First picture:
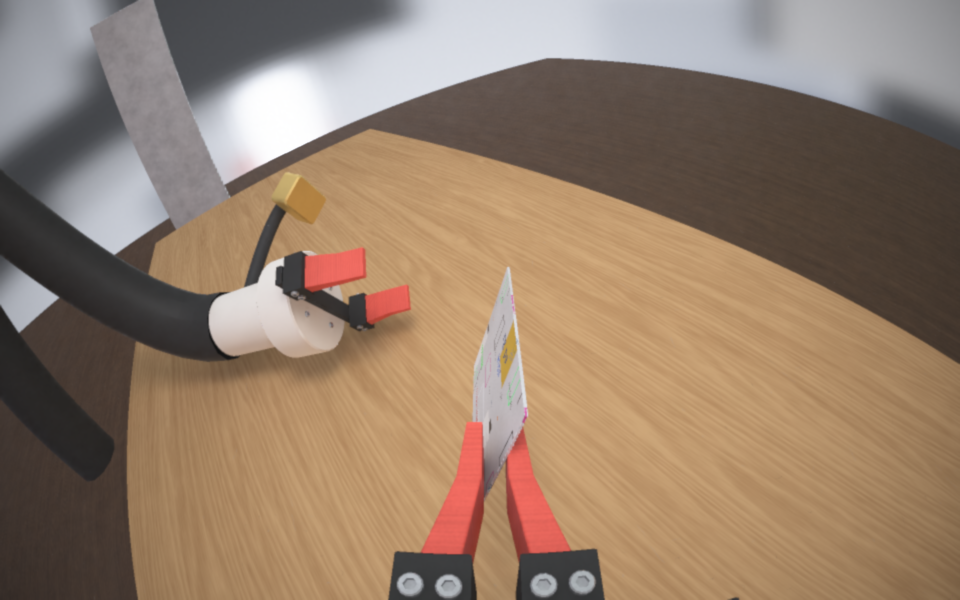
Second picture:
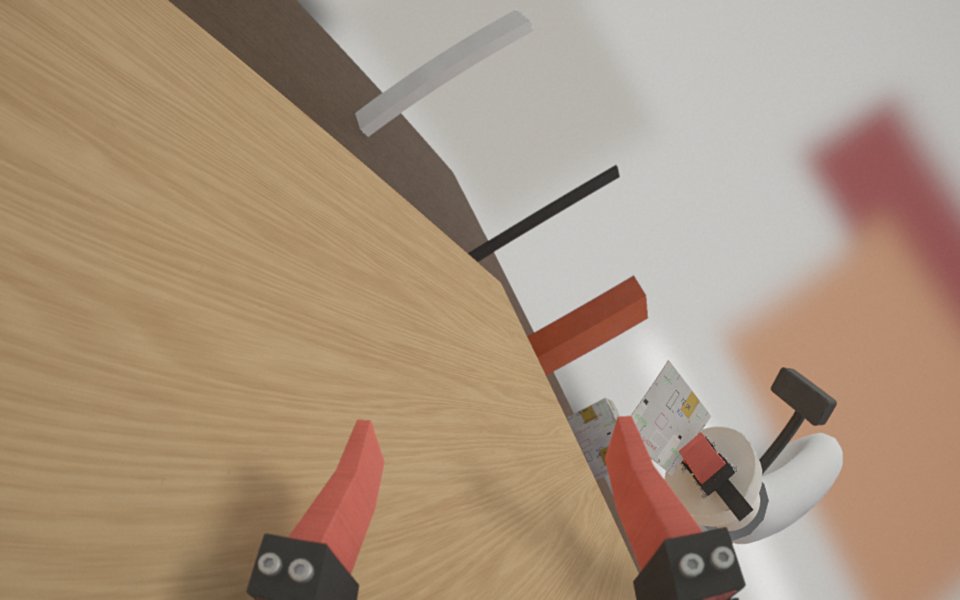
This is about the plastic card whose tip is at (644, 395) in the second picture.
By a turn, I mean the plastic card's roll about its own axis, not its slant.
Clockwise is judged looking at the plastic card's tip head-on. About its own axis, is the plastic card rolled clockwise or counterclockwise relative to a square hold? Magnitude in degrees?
counterclockwise, 17°
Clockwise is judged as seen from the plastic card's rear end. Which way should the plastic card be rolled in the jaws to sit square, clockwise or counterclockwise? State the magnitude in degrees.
counterclockwise, 17°
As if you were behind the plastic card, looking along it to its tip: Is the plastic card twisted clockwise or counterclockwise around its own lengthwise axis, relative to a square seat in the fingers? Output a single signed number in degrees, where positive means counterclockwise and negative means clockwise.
-17
